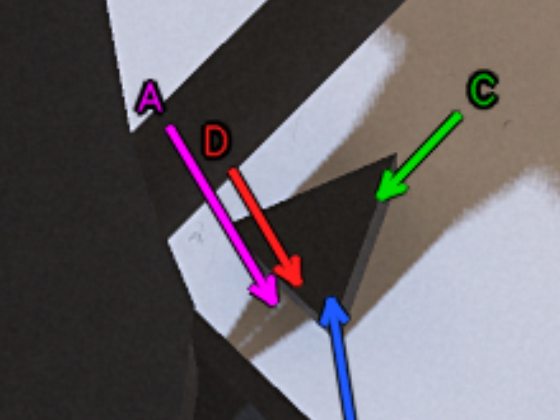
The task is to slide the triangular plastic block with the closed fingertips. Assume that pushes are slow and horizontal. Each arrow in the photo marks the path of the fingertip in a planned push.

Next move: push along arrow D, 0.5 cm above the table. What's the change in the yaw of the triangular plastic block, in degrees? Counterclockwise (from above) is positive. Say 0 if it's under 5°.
37
